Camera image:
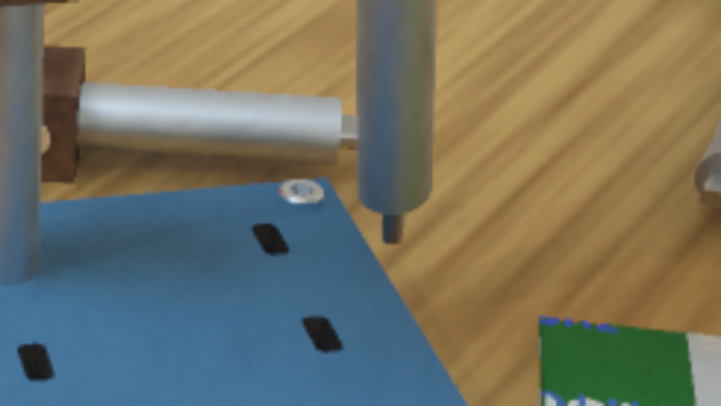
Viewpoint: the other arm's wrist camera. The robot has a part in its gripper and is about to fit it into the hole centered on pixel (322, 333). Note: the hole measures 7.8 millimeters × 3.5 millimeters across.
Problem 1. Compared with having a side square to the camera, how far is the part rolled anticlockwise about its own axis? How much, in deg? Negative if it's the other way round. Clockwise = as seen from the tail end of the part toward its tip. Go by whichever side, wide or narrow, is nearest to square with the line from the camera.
-6
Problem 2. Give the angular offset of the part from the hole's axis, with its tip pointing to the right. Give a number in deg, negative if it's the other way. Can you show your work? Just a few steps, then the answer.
Tip at (394, 228)
30 mm back along its center line: (396, 22)
If it were straight, that would be at (429, 7)
The difference has a component of 30.9 px to the left
At about 8.6 px/mm, that's 30.9 / 8.6 = 3.6 mm
Its tail end leans asin(3.6 / 30) = 7° that way, so its tip points to the right
=> 7
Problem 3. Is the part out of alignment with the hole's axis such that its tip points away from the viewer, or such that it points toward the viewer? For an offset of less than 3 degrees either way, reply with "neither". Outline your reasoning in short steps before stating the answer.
If it were straight, the part would be seen about 60° from end-on
It's seen about 53° from end-on
Its tail end leans 60 - 53 = 7° toward the viewer, so its tip points away from the viewer
=> Away
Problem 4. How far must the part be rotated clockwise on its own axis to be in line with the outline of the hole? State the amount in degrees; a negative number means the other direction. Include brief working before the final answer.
Across its tip, its midline runs from (384, 227) to (404, 228)
Matched to the hole, that would run from (384, 230) to (403, 226)
So it's rolled about 25° clockwise
=> -25
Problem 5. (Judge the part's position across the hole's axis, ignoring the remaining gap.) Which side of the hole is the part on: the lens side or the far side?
the far side
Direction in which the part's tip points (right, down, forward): [0.13, 0.68, 0.72]
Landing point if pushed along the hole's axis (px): (391, 245)
